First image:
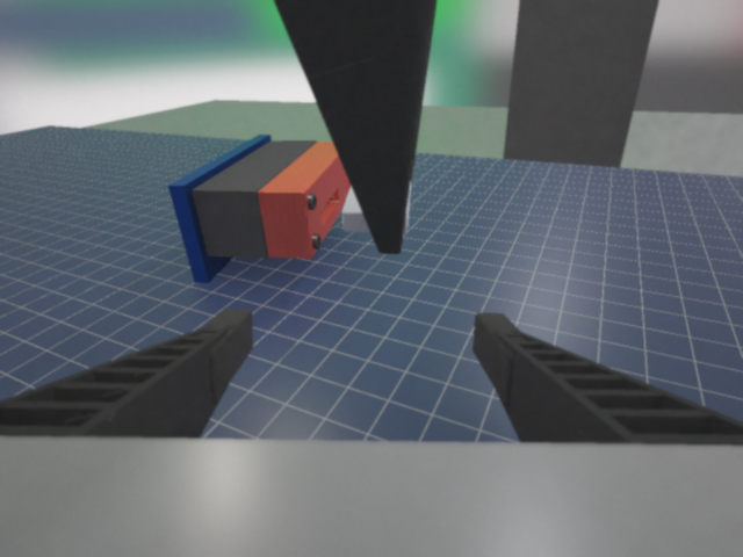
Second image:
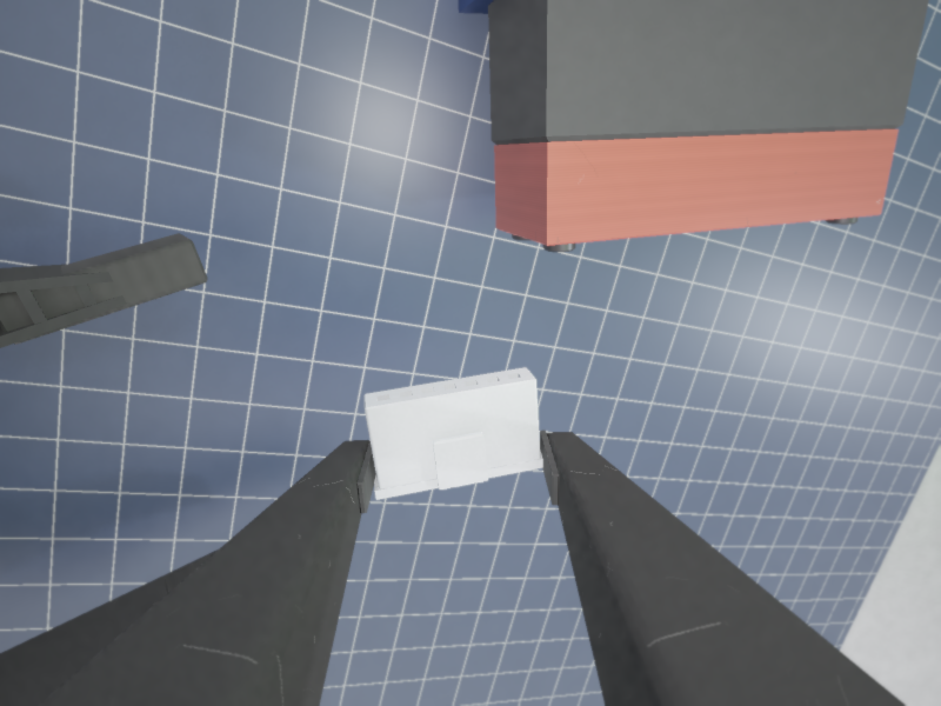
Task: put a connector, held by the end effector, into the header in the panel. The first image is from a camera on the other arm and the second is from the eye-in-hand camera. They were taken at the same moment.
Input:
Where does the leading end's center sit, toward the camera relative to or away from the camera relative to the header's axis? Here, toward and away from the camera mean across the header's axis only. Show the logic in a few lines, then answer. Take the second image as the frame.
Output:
The second image: leading end at [449, 386], header at [645, 223]
The first image: leading end at [350, 198], header at [330, 206]
Let g be the gap along the axis, d the offset away from the second image's camera, and s the offset to the right in the second image
s ≈ -40.6 mm
In the second image it looks 30.1 mm out along the axis: 0.99 g - 0.12 d - 0.02 s = 30.1
In the first image it looks -2.6 mm across the axis (down is positive): 0.68 d - 0.74 s = -2.6
Solving: g = 23.8 mm, d = -48.0 mm
Answer: Toward
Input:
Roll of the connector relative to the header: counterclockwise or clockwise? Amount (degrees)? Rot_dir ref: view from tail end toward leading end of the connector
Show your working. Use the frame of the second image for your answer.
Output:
Across its leading end, its midline runs from [363, 400] to [531, 372]
Matched to the header, that would run from [364, 405] to [528, 369]
So it's rolled about 7° counterclockwise
Answer: 7° counterclockwise
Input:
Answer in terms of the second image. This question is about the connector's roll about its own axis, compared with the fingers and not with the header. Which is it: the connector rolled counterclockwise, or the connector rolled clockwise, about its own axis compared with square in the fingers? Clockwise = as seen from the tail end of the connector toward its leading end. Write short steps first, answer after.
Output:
Across its leading end, its midline runs from [363, 400] to [531, 372]
Square in the fingers, that would run from [364, 394] to [534, 378]
So it's rolled about 10° clockwise
Answer: Clockwise
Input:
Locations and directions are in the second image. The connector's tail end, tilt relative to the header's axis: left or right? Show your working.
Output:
Leading end at [449, 386]
10 mm back along its center line: [455, 432]
If it were straight, that would be at [452, 433]
The difference has a component of 2.6 px right
At about 5.03 px/mm, that's 2.6 / 5.03 = 0.5 mm
Its tail end leans asin(0.5 / 10) = 3° that way, so its leading end points left
Answer: Right
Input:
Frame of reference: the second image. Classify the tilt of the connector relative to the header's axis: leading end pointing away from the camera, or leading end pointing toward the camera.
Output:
Toward
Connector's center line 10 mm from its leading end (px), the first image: [380, 198]
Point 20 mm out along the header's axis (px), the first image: [372, 206]
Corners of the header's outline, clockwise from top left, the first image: [338, 187], [339, 201], [322, 226], [320, 211]
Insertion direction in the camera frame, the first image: [-0.98, -0.05, 0.17]
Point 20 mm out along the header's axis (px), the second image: [640, 303]
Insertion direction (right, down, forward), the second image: [-0.04, -0.94, -0.34]
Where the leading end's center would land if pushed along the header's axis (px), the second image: [442, 262]
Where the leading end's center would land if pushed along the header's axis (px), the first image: [281, 197]
